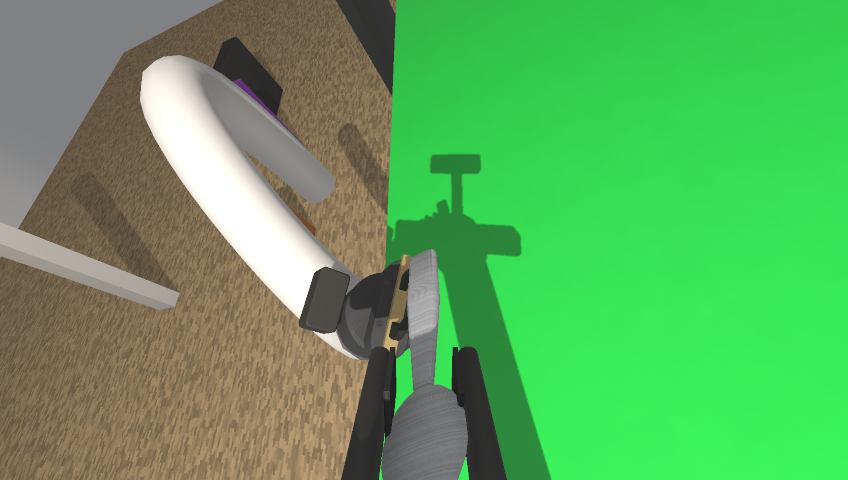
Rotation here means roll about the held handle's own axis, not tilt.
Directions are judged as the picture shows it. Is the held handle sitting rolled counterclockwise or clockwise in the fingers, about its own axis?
Counterclockwise
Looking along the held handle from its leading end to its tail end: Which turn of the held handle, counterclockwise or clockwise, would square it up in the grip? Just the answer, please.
Counterclockwise
